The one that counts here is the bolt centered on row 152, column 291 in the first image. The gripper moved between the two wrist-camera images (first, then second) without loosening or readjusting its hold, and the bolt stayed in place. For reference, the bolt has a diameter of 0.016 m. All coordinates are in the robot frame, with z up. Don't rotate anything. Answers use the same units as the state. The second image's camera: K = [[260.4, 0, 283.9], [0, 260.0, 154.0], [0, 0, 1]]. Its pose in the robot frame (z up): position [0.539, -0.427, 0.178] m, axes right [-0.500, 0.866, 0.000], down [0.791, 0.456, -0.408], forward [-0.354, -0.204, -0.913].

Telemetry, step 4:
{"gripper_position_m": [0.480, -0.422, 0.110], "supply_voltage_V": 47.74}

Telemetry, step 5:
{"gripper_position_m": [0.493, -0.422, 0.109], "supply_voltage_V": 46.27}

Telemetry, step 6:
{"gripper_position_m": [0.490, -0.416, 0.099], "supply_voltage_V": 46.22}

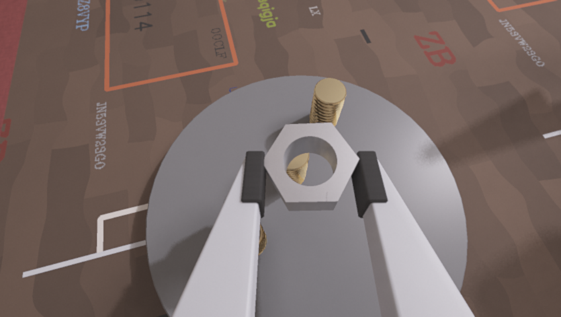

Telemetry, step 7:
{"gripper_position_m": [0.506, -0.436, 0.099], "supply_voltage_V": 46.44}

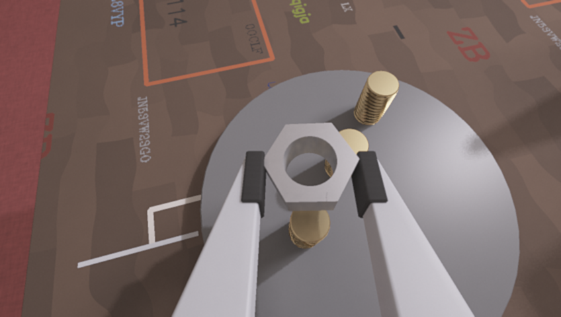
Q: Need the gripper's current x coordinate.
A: 0.506 m
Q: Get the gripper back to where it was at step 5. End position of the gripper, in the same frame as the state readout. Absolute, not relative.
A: [0.493, -0.422, 0.109]
